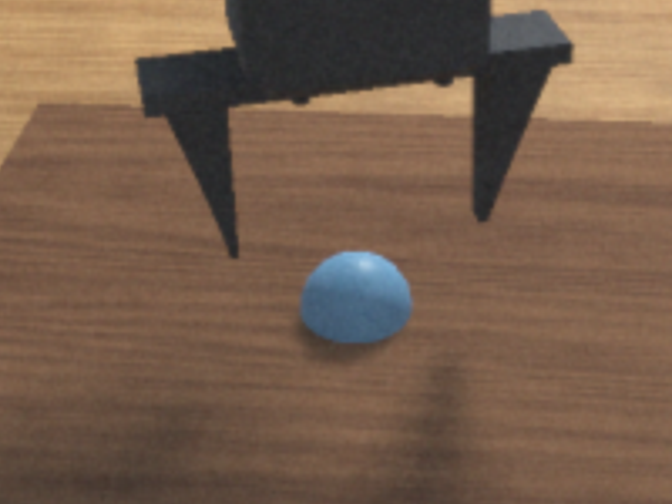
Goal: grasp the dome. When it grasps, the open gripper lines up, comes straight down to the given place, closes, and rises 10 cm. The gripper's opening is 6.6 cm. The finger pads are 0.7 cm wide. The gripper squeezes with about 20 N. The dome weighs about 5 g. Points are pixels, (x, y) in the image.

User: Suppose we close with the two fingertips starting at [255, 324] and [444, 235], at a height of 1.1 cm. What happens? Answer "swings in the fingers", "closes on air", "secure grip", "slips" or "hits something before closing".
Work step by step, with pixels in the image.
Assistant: Way in: clear.
The fingers overlap it by 0.5 cm from their tips.
They meet a corner or a slope.
That's too steep for friction to hold.
Answer: slips
